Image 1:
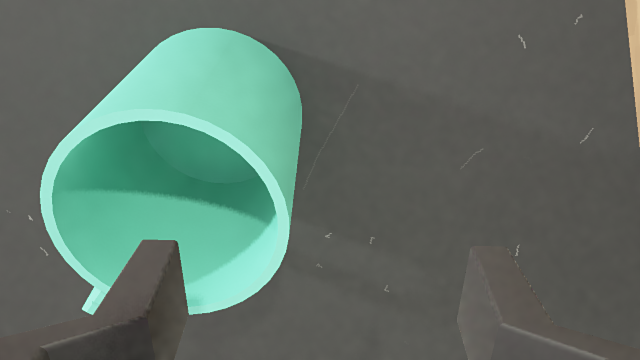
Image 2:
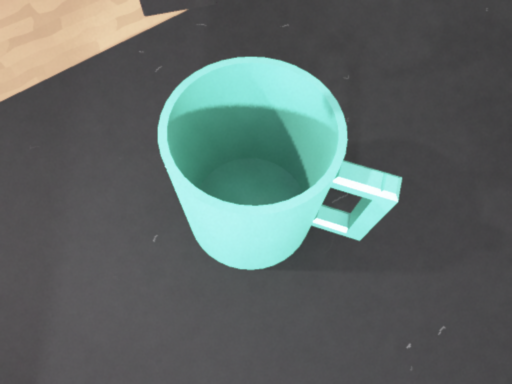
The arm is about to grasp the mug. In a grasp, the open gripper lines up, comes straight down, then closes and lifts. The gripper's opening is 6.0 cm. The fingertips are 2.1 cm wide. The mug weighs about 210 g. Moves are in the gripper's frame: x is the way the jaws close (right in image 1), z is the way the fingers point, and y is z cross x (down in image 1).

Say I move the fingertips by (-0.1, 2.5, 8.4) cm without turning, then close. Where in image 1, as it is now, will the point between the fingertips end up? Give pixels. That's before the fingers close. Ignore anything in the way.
(322, 184)

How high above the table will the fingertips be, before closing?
5.3 cm

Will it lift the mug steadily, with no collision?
Yes
